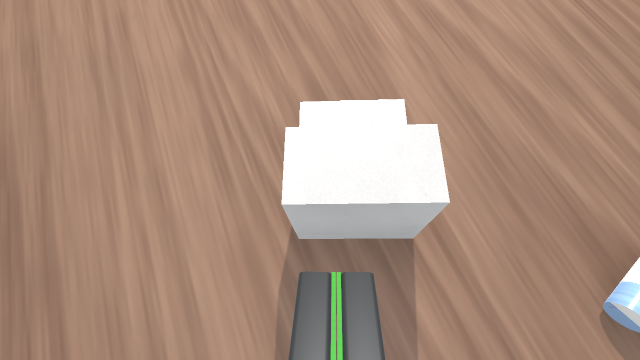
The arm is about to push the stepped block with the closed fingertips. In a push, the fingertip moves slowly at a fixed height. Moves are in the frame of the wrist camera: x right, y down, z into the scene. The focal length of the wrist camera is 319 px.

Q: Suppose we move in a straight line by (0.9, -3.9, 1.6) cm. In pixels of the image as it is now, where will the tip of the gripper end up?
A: (357, 169)

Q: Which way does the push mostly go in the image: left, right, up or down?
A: up

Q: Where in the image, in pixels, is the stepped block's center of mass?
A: (356, 175)

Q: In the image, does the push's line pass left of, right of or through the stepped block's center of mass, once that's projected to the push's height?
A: Through it

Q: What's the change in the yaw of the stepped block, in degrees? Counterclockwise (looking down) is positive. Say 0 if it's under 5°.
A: 0
